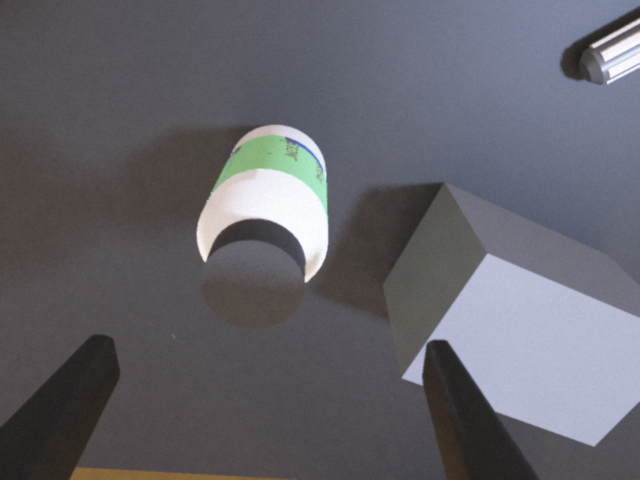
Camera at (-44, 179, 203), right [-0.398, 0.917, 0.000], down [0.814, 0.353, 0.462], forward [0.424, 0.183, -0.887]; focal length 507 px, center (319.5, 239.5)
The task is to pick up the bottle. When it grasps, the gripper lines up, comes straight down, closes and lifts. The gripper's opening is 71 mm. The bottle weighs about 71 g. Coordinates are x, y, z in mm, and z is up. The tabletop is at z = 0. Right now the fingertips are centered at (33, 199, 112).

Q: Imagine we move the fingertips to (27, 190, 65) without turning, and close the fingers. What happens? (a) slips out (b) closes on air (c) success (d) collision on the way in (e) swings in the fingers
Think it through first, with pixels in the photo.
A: Open fingertips: (144, 229) and (377, 233)
Their height above the table: 65 mm
Way in: clear.
The fingers overlap it by 23 mm from their tips.
Width at the pads: 36 mm
Once gripped, the pads press on it about 30° from head-on.
Weight: about 71 g
Center of mass: (268, 211), 5 mm horizontally from the middle of where it's gripped
The pads can hold that.
Answer: c

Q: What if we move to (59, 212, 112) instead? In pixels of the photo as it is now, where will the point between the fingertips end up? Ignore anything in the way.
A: (280, 445)

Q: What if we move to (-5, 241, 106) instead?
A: (505, 275)

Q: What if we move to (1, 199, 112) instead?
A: (326, 246)

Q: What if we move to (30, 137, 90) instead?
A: (44, 208)
